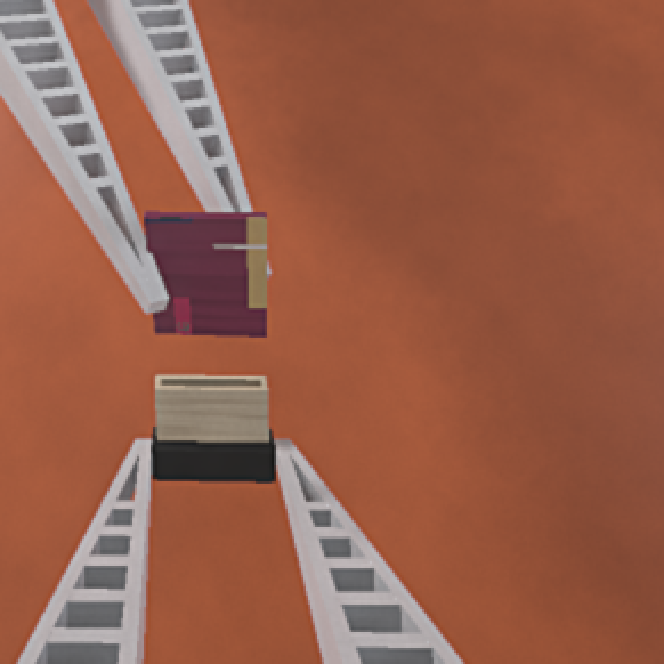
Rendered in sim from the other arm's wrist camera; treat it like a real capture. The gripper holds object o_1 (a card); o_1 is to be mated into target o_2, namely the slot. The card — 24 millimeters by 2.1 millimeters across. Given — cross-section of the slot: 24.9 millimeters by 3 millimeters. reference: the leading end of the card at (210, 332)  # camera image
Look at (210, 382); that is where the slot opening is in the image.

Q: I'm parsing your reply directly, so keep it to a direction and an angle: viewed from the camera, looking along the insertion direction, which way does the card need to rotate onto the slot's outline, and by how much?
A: counterclockwise 3°
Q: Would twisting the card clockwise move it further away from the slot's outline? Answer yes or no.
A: Yes
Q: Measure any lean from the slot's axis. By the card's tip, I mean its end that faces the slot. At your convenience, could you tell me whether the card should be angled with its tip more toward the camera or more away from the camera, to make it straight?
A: Toward
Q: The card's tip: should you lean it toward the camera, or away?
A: toward
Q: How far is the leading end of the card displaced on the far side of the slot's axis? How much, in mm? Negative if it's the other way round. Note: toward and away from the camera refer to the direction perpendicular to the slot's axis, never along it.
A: -18.1
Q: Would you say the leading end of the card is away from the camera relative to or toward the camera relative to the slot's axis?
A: Toward
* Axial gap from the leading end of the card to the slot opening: 23.8 mm
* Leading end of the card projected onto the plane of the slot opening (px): (213, 432)
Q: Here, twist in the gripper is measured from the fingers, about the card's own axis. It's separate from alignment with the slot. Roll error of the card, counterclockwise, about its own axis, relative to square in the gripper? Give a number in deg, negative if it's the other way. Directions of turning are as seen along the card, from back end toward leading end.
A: -29
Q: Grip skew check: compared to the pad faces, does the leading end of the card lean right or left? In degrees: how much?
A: Right, 9 degrees
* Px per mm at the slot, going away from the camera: 2.5
